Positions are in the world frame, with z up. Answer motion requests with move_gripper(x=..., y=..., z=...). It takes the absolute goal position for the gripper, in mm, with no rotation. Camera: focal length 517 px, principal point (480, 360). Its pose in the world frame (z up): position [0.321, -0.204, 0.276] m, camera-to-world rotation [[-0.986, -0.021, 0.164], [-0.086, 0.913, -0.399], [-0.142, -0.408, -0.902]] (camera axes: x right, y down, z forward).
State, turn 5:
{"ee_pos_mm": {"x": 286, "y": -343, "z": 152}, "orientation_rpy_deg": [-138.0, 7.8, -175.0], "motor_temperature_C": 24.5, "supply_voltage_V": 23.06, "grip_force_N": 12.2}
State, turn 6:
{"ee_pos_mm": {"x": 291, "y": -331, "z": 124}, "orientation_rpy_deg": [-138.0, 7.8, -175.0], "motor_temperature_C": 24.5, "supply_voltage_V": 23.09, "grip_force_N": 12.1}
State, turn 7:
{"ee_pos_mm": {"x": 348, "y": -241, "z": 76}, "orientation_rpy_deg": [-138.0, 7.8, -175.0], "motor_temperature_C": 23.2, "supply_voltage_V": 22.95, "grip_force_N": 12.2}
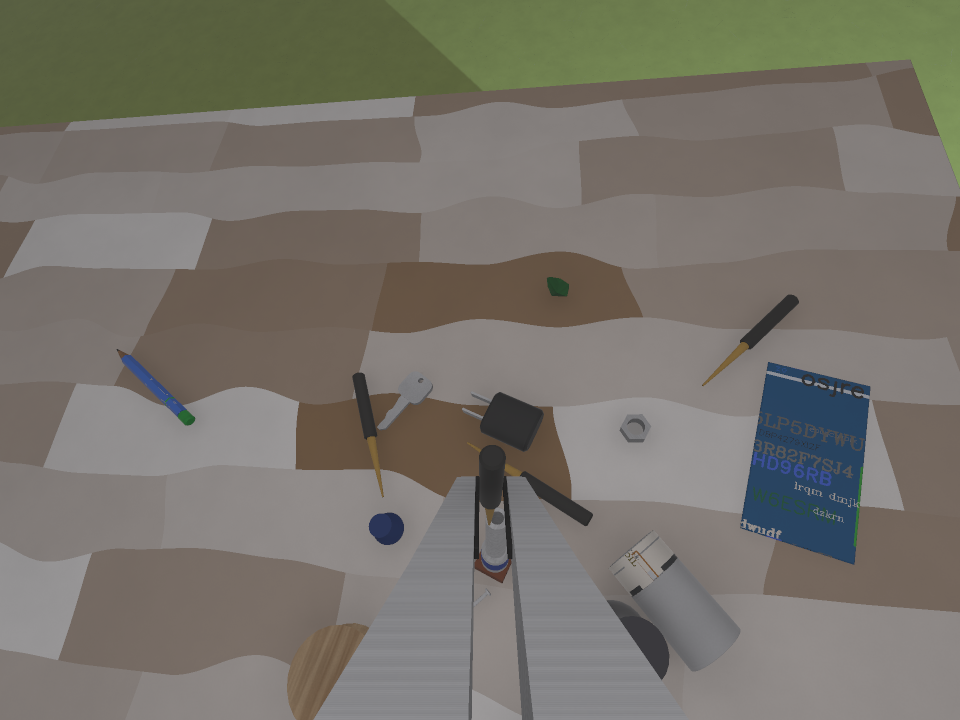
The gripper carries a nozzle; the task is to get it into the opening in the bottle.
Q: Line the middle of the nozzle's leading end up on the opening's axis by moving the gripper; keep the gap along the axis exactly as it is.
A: move_gripper(x=345, y=-249, z=73)

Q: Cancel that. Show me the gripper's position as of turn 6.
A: {"x": 291, "y": -331, "z": 124}
